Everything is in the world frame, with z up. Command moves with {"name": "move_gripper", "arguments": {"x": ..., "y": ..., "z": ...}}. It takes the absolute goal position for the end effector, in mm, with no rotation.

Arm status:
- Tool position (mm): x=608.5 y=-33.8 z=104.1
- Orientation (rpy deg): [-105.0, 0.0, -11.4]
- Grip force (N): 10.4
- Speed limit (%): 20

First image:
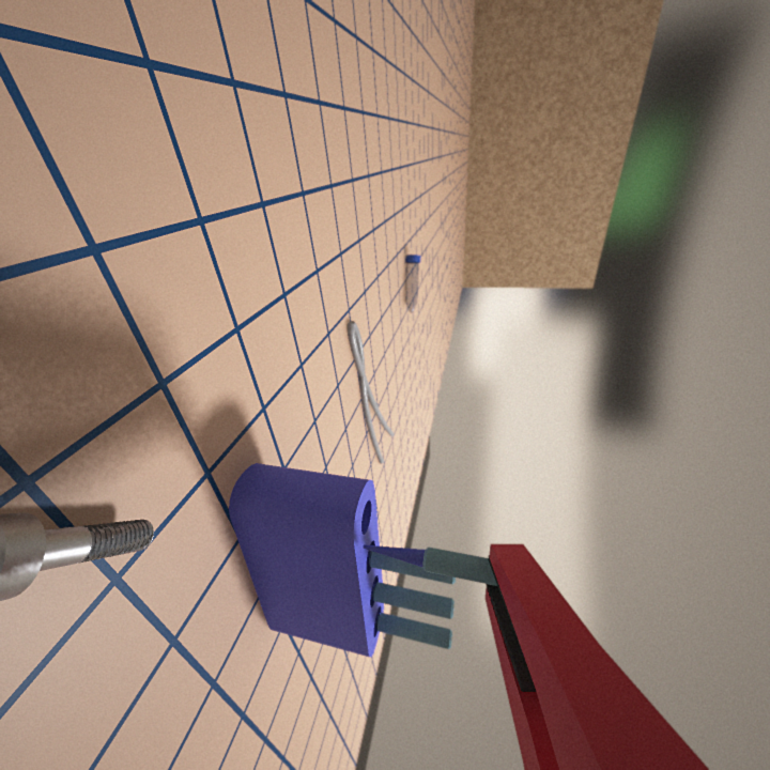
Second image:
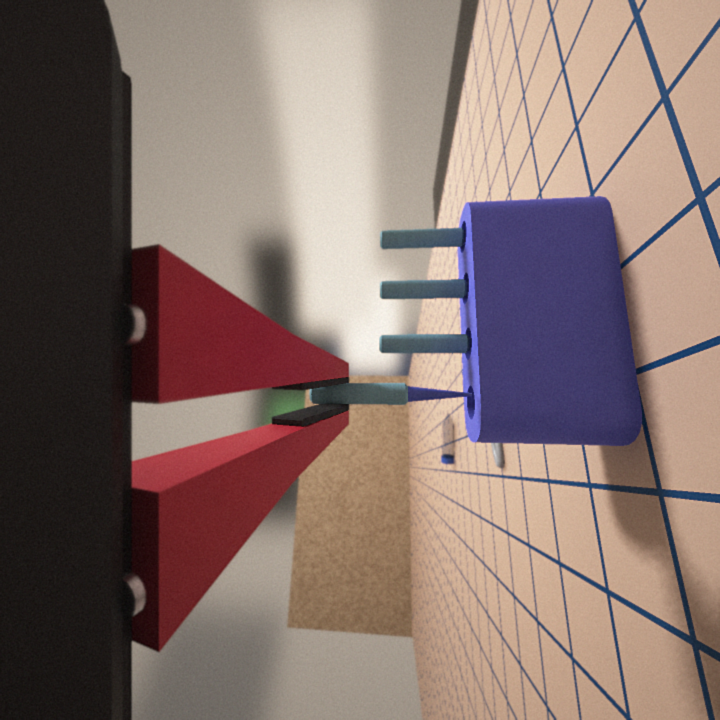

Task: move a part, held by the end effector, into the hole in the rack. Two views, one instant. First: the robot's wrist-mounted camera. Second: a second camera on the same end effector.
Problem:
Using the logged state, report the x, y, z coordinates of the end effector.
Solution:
x=608.5 y=-33.8 z=104.1
